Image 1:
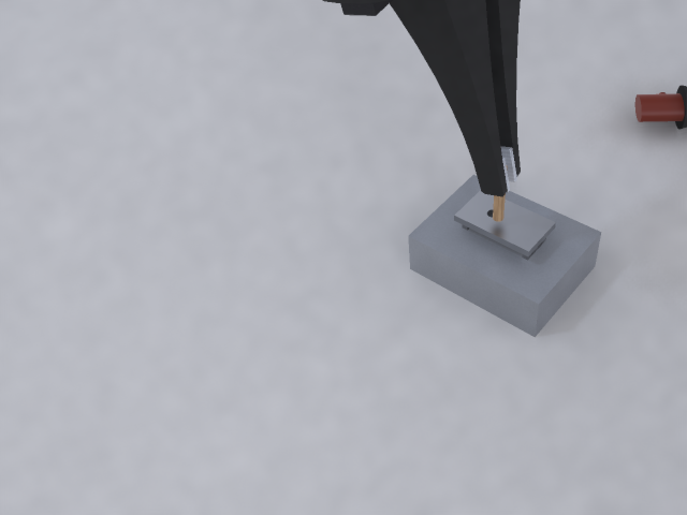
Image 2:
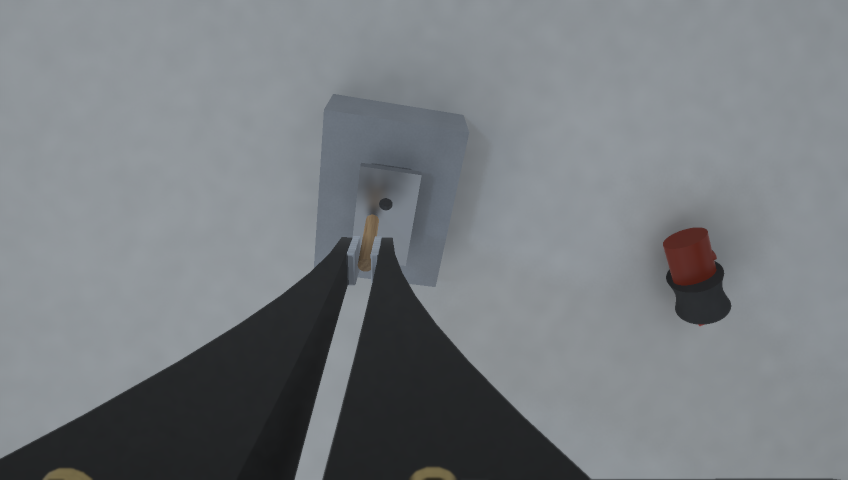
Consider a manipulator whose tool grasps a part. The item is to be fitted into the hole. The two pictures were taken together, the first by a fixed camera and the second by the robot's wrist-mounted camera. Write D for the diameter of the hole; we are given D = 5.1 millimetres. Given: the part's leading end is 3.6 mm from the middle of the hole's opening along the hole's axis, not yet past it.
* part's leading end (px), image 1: (498, 217)
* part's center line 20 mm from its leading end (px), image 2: (367, 248)
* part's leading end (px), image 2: (372, 220)
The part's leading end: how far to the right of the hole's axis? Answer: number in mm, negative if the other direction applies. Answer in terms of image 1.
2.6
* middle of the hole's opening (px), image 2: (385, 204)
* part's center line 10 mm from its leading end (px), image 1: (499, 201)
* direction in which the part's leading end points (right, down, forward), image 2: [-0.02, -0.51, 0.86]
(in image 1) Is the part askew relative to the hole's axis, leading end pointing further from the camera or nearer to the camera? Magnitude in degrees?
further, 0.4 deg
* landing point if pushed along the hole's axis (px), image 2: (373, 215)
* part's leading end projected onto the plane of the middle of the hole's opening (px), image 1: (497, 223)
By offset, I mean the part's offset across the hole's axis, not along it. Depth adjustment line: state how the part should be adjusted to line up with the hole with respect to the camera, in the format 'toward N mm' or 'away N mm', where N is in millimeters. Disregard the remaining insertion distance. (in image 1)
away 6.4 mm
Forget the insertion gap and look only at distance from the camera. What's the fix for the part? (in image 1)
Move it away from the camera.
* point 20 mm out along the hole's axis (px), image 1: (494, 180)
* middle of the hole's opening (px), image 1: (492, 213)
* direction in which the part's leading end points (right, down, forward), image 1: [0.10, 0.68, 0.73]
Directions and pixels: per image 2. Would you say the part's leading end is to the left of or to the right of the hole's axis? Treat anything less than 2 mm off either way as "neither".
left
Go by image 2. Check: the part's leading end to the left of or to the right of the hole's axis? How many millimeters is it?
left, 4.1 mm
